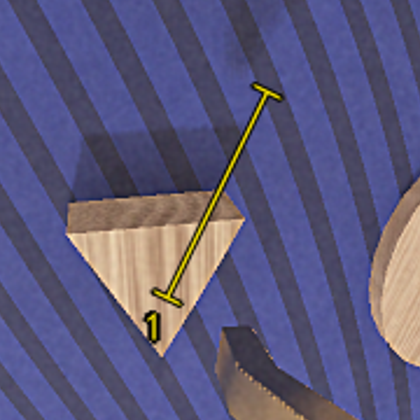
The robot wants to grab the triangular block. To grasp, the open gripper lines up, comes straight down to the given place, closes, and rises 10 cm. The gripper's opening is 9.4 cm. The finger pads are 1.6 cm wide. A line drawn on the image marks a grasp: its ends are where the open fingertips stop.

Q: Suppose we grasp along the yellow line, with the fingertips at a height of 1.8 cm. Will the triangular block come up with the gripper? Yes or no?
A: No
